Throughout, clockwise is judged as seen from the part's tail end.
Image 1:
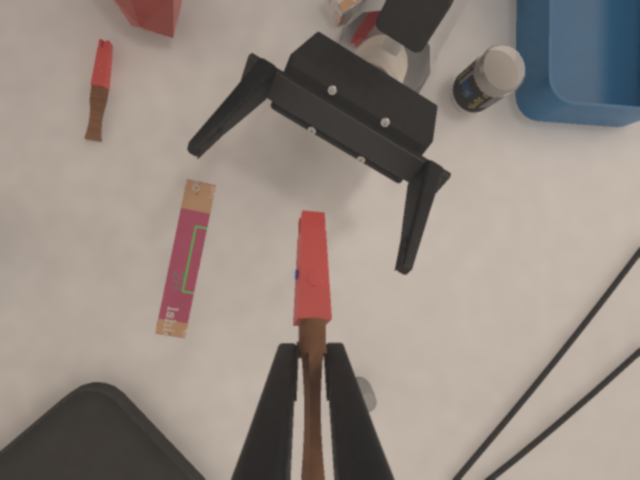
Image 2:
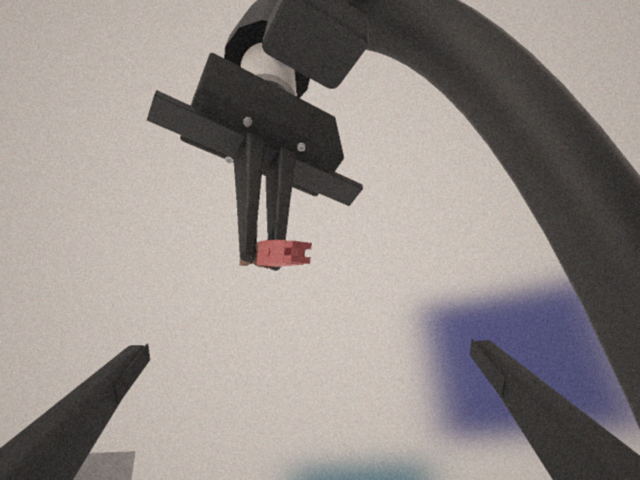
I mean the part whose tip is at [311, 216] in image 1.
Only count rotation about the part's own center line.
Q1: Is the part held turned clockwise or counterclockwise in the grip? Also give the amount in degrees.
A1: clockwise, 12 degrees

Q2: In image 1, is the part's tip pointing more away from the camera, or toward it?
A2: away

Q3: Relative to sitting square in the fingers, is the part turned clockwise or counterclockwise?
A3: clockwise
